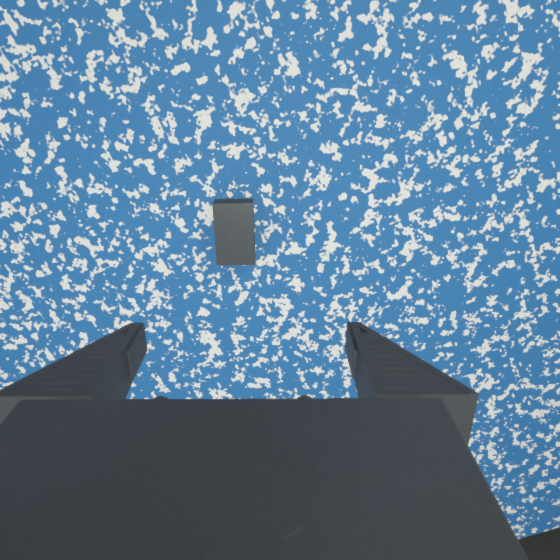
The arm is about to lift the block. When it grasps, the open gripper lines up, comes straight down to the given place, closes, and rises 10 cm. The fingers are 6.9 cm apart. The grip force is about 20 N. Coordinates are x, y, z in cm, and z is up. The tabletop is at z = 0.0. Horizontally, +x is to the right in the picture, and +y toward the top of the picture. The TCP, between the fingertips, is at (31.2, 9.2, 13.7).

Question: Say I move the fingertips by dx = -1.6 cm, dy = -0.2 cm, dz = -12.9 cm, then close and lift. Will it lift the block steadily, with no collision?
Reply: Yes.
